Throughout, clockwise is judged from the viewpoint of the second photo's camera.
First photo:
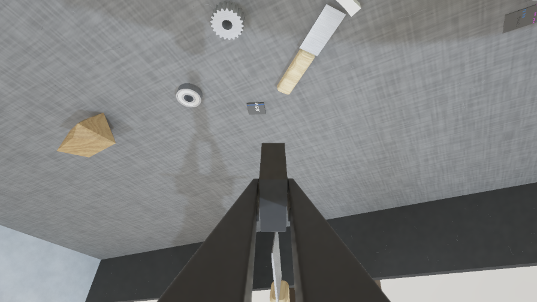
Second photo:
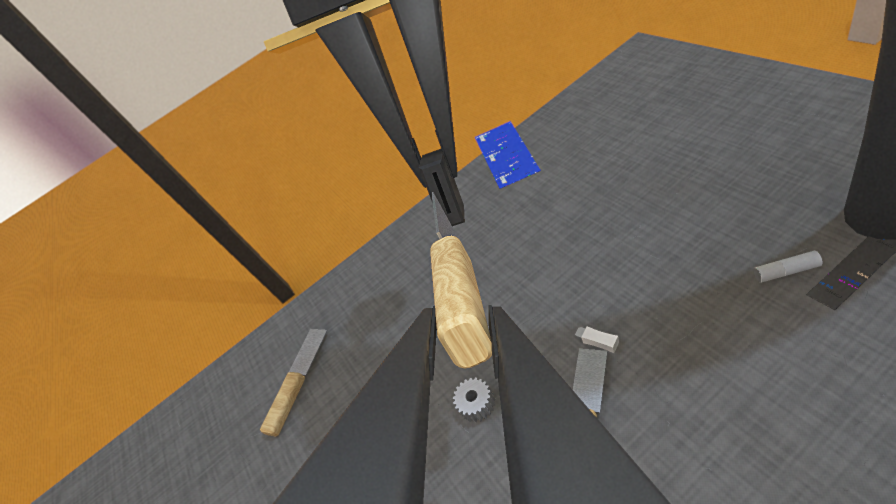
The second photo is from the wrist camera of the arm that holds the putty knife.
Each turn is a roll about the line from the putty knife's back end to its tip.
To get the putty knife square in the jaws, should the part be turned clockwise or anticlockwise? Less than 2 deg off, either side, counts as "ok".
clockwise
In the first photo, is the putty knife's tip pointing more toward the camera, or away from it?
toward
